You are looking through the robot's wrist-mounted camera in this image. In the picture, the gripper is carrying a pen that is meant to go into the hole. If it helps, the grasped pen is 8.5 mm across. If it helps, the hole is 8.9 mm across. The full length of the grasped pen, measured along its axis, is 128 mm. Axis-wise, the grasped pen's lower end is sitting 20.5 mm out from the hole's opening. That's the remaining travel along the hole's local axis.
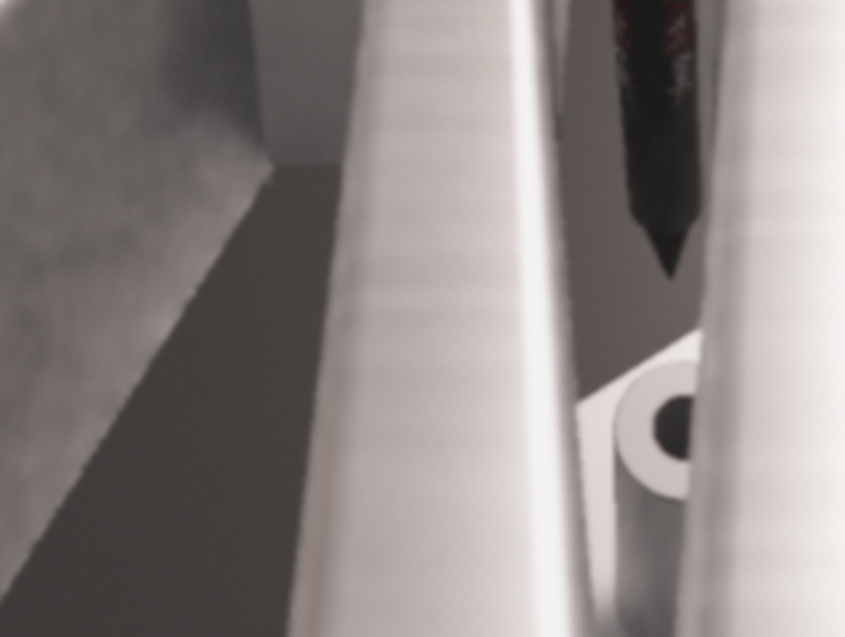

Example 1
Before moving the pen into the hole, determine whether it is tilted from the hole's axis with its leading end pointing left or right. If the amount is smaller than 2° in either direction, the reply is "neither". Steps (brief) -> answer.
Leading end at [670, 276]
30 mm back along its center line: [660, 109]
If it were straight, that would be at [674, 110]
The difference has a component of 14.0 px left
At about 9.45 px/mm, that's 14.0 / 9.45 = 1.5 mm
Its upper end leans asin(1.5 / 30) = 3° that way, so its leading end points right
Answer: Right
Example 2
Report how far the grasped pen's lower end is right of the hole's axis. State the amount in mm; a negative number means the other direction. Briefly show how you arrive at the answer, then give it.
Leading end at [670, 276], hole at [687, 427]
Gap along the axis ≈ 20.5 mm
Pushed straight in, it lands at [667, 373]
Its miss has a component of 21.5 px left
Scale that way ≈ 8.18 px/mm
Offset = 21.5 / 8.18 = 2.6 mm
Answer: -2.6
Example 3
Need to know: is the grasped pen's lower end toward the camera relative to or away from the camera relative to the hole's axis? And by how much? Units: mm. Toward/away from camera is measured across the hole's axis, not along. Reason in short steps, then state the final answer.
Leading end at [670, 276], hole at [687, 427]
Gap along the axis ≈ 20.5 mm
Pushed straight in, it lands at [667, 373]
Its miss has a component of 53.3 px away from the camera
Scale that way ≈ 7.7 px/mm
Offset = 53.3 / 7.7 = 6.9 mm
Answer: Away, 6.9 mm
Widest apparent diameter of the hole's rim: 73 px
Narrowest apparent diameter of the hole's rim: 69 px
